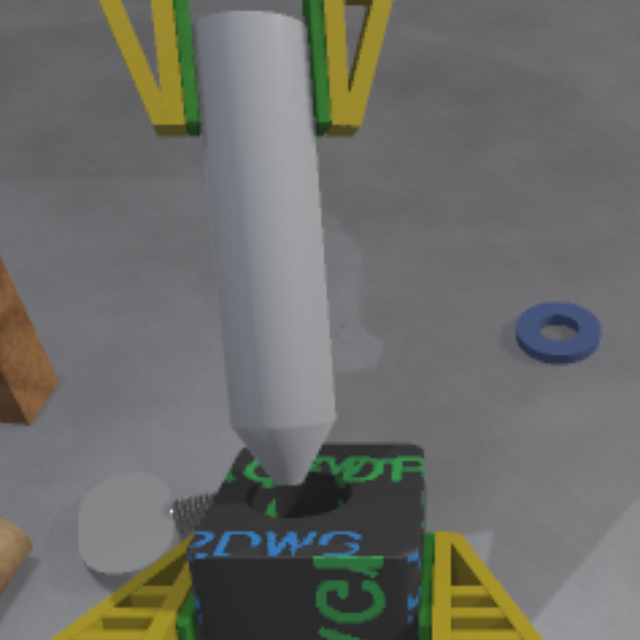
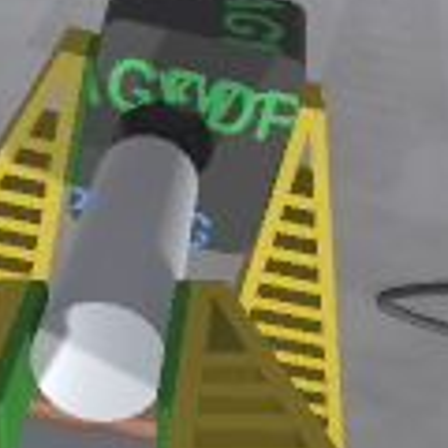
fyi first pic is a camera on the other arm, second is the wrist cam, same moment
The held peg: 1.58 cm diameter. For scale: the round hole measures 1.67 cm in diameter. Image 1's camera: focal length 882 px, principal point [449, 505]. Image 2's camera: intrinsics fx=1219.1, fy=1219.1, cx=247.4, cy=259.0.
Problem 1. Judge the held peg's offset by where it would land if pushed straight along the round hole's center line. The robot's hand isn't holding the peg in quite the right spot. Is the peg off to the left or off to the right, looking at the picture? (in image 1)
It's off to the left.

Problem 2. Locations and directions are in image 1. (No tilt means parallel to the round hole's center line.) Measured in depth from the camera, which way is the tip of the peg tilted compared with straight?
Toward the camera

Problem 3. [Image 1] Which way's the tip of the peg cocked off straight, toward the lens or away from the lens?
Toward

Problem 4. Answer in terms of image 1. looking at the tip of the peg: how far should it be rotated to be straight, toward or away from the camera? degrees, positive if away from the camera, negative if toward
+14°

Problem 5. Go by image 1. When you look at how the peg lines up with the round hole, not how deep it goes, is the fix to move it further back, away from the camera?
Yes

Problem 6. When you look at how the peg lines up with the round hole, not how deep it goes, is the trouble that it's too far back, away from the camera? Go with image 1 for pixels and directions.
No
